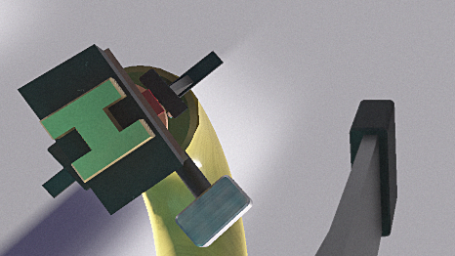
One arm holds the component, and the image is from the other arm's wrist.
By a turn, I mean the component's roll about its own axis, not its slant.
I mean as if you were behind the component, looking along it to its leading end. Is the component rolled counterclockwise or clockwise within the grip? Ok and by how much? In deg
5.9° counterclockwise

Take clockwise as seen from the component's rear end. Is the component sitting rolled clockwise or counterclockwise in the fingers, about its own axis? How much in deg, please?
5.9° counterclockwise

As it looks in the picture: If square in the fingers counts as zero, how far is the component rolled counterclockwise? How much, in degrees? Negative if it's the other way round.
-5.9

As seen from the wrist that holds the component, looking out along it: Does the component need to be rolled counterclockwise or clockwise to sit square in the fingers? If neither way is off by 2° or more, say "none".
clockwise
